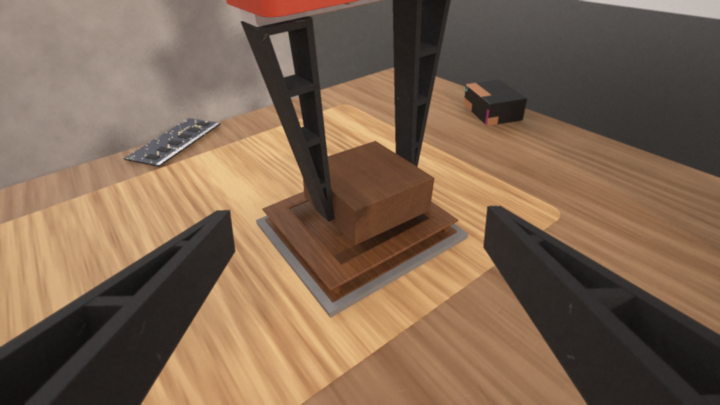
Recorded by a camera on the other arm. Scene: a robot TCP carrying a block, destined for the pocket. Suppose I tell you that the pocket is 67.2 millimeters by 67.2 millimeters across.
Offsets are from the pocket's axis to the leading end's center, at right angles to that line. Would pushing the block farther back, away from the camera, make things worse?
Yes
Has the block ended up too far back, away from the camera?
Yes
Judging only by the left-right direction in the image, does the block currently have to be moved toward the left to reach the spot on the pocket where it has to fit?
Yes
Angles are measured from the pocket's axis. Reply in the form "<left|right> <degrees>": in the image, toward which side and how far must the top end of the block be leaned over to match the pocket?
left 4
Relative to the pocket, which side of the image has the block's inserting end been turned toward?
Left
